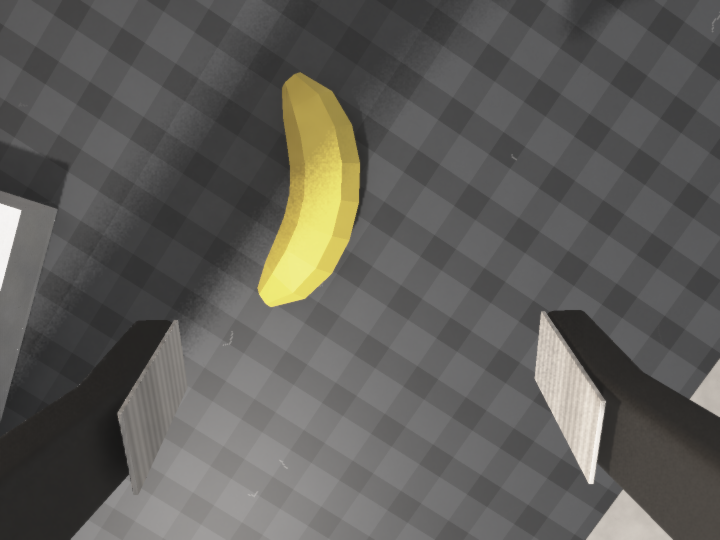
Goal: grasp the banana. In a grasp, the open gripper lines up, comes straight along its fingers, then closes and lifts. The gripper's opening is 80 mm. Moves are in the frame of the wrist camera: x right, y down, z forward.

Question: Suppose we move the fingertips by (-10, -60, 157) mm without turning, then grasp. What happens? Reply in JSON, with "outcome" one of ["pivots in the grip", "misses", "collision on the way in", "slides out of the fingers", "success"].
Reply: {"outcome": "success"}

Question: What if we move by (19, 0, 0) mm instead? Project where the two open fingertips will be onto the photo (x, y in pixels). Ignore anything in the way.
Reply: (265, 354) and (619, 345)

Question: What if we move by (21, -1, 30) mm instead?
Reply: (292, 337) and (583, 330)

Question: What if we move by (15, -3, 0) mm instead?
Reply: (248, 340) and (602, 332)

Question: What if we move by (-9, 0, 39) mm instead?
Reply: (192, 335) and (469, 329)

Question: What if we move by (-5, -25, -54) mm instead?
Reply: (35, 225) and (617, 211)

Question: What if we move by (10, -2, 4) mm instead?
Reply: (232, 342) and (577, 334)
